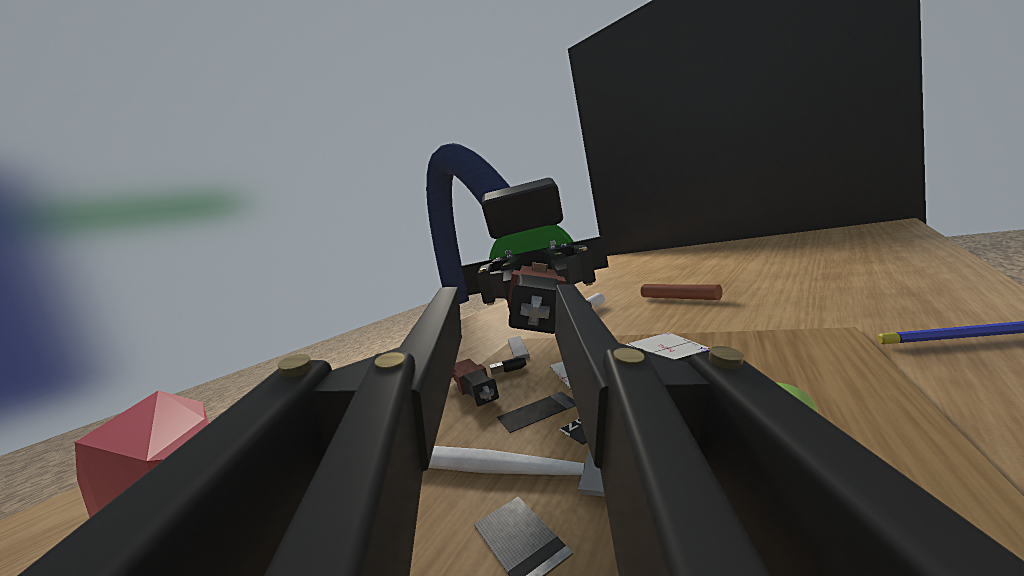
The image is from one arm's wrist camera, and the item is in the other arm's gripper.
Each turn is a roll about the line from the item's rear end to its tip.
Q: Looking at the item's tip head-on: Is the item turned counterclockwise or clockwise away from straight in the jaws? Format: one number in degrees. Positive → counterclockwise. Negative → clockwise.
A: -19
